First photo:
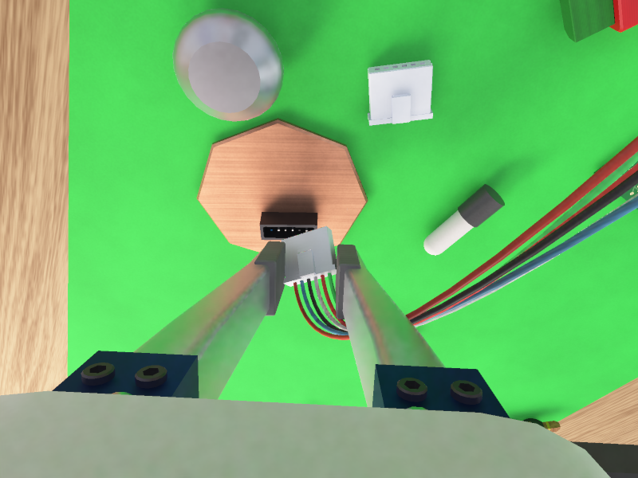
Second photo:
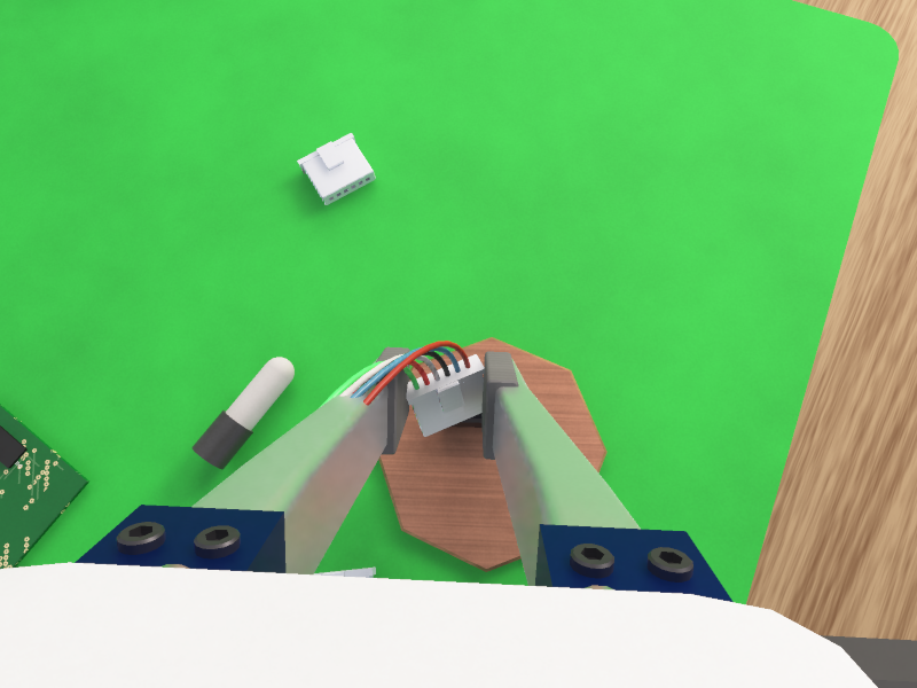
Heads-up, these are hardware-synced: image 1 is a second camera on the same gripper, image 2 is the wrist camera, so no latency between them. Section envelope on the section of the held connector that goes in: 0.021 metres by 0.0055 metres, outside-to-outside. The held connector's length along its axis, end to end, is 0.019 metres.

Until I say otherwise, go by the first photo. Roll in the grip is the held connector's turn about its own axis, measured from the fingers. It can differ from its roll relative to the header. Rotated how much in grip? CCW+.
+24°
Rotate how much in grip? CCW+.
-24°
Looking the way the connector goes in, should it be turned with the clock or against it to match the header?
With it
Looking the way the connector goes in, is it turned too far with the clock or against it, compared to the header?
Against it
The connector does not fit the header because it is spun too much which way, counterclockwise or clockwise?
counterclockwise
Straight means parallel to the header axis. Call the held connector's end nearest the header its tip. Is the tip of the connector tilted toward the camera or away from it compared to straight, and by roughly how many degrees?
Toward the camera, 24°
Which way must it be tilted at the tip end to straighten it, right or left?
right
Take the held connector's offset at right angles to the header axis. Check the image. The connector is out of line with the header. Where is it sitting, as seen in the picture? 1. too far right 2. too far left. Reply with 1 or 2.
1
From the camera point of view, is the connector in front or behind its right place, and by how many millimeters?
In front, 4.4 mm
